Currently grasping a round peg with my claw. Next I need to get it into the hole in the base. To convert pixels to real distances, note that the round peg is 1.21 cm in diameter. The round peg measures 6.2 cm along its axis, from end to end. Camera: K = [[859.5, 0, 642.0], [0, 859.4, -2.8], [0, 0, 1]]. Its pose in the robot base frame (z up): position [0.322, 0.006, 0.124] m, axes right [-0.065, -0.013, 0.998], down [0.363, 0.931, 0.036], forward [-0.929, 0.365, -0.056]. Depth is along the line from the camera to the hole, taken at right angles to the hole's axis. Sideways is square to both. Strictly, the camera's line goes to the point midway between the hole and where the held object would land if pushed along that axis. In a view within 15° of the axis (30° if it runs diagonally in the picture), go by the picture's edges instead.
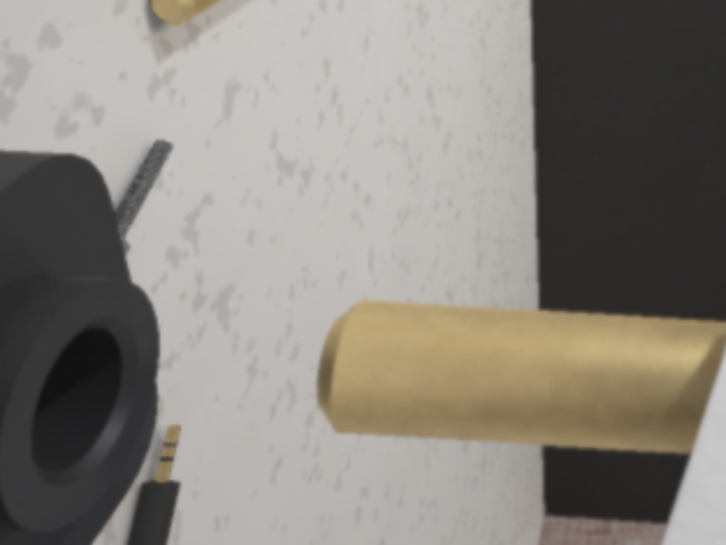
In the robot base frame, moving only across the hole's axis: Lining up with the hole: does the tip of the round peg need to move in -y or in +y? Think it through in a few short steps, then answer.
Move down in the image ≈ 4.4 mm, along [0.73, 0.68, 0.00]
Move away from the camera ≈ -2.8 mm, along [-0.68, 0.73, 0.00]
y: 4.4 × 0.68 + -2.8 × 0.73 = 0.9 mm
Answer: +y
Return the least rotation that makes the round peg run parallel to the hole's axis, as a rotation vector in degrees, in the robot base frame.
[4, 4, 0]
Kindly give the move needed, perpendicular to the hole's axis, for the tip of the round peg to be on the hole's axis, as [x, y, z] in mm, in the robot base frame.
[5.1, 0.9, 0.0]
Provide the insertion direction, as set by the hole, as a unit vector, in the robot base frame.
[0.00, 0.00, -1.00]
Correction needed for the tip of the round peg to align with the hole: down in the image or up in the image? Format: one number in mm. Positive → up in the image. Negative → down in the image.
-4.4
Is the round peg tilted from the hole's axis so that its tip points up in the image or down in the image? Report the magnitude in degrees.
0°
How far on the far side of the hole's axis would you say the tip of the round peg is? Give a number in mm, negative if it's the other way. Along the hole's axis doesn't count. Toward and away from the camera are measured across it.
+2.8
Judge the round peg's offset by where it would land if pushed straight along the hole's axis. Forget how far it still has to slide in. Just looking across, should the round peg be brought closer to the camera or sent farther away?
closer
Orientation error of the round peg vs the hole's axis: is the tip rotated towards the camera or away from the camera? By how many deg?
towards, 5°
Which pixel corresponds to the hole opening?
(89, 398)
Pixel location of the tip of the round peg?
(331, 363)
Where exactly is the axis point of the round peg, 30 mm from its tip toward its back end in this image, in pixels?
(634, 381)
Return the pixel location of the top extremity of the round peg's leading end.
(339, 319)
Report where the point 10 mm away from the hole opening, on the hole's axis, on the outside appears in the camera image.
(191, 405)
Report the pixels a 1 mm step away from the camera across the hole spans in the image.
6.5
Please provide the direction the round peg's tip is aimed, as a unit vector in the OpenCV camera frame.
[-1.00, -0.07, -0.03]
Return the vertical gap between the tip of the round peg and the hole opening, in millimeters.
21.4 mm
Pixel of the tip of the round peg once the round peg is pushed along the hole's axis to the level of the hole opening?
(121, 350)
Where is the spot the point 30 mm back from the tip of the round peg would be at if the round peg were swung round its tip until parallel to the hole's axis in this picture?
(634, 381)
